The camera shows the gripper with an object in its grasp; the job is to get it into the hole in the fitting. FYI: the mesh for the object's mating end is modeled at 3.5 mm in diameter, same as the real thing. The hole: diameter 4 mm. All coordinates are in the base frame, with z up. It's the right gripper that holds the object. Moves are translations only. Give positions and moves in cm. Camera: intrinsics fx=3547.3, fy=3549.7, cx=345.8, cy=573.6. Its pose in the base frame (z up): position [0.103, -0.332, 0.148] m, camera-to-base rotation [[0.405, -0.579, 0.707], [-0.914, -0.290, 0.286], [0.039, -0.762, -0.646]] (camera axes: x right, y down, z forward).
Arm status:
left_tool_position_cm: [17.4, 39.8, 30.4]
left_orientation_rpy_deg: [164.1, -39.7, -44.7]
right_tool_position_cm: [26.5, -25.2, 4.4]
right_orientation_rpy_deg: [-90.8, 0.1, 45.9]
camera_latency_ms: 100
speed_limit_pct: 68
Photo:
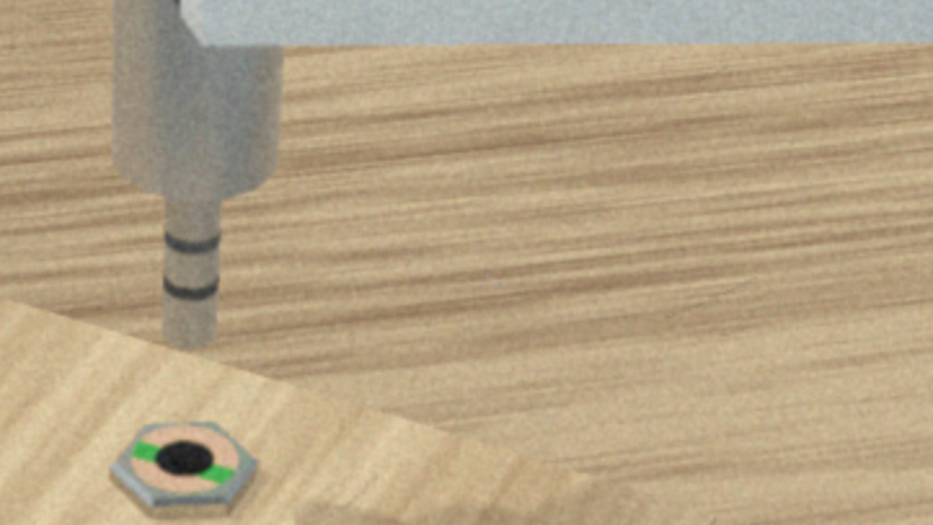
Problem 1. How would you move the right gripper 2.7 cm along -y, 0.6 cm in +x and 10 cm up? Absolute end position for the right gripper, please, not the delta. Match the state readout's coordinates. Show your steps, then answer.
Now at [26.5, -25.2, 4.4]
Move by [0.6, -2.7, 10.0]
x: 26.5 + 0.6 = 27.1
y: -25.2 - 2.7 = -27.9
z: 4.4 + 10.0 = 14.4
So: [27.1, -27.9, 14.4]

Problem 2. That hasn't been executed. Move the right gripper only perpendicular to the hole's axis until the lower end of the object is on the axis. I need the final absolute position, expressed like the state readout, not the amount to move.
[26.5, -25.2, 4.4]
